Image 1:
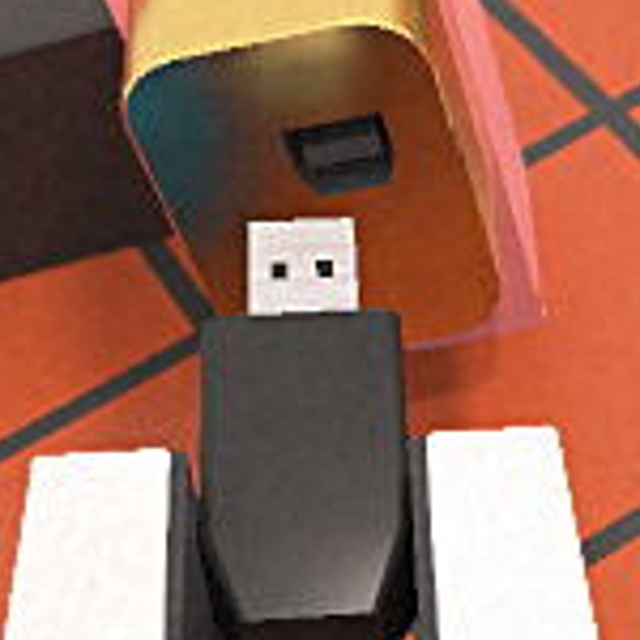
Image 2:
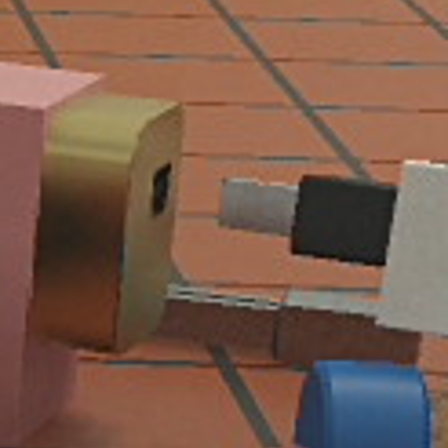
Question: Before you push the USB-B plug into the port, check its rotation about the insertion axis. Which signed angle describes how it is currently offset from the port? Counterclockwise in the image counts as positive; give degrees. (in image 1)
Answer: -12°
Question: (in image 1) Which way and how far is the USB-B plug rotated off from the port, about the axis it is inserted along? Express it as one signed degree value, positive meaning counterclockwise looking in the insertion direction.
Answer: -12°
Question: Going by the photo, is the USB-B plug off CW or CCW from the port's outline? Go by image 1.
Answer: It's off 12° CW.
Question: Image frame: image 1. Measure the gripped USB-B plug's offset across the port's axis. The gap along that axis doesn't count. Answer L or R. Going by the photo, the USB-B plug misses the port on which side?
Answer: L
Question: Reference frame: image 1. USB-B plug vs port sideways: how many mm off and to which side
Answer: 3.3 mm, left
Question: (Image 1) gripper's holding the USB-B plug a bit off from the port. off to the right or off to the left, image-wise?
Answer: to the left
